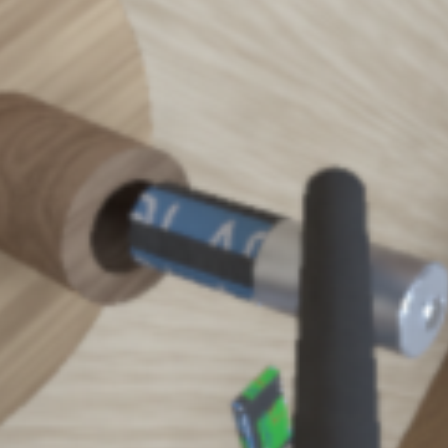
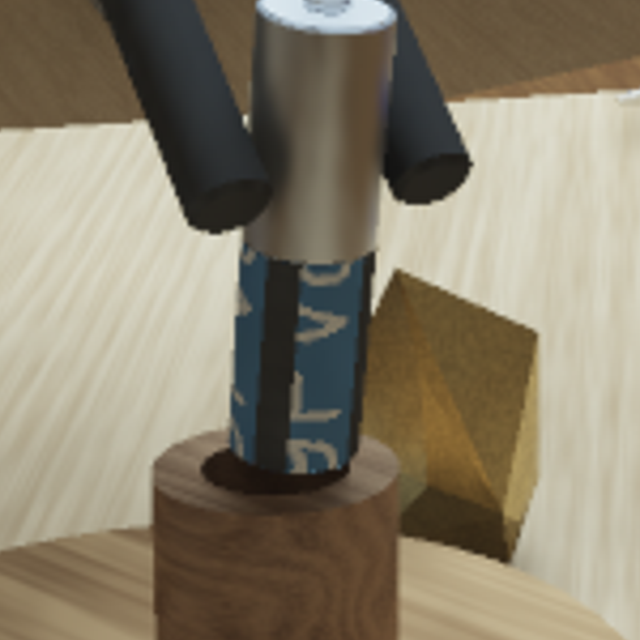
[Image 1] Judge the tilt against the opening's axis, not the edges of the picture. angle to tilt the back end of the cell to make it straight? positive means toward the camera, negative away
+6°
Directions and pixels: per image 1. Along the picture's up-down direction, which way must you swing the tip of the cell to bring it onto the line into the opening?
Upward
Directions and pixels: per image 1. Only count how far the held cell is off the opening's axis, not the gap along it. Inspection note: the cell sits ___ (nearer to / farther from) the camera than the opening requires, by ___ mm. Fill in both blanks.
Farther from, 1.6 mm
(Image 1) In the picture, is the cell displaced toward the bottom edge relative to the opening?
No
